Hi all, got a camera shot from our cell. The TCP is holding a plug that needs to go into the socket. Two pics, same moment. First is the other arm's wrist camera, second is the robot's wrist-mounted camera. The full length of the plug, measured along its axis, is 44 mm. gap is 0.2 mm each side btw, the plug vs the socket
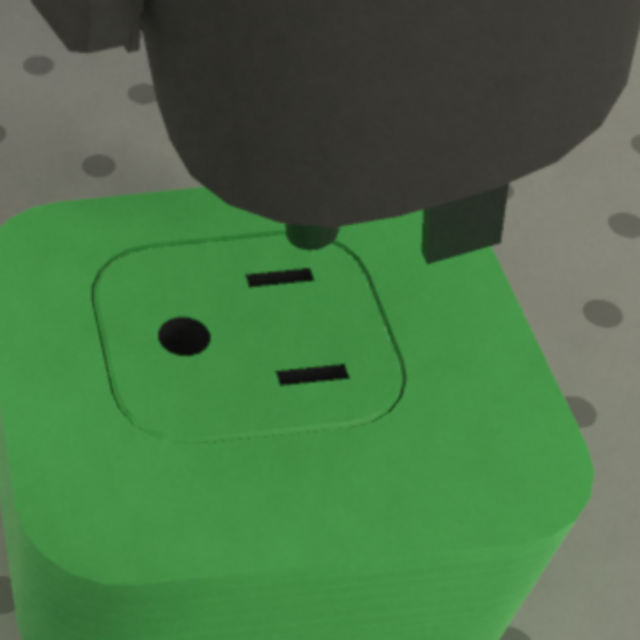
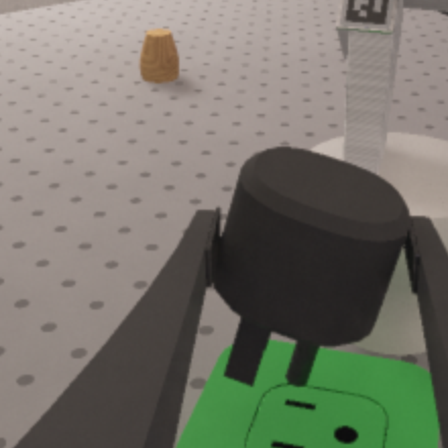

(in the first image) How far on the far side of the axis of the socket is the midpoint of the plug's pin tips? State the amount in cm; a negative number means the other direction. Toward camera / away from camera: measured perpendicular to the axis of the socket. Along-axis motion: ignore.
0.5
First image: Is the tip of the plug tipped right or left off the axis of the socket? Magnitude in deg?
right, 11°
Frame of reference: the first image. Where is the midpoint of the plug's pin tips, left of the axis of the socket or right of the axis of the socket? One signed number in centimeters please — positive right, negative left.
0.9
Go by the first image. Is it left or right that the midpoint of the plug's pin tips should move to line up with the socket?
left
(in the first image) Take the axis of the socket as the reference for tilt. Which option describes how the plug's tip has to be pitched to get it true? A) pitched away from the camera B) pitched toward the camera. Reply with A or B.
B
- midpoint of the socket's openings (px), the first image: [243, 330]
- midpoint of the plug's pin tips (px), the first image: [377, 213]
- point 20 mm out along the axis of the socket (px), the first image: [275, 175]
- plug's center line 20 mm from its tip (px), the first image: [377, 50]
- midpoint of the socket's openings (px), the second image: [318, 429]
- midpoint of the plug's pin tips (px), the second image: [268, 371]
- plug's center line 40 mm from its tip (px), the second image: [323, 200]
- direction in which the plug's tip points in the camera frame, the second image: [-0.26, 0.93, 0.27]
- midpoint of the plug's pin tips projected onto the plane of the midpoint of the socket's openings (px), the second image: [268, 423]
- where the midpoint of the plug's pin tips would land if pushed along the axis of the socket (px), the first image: [347, 311]
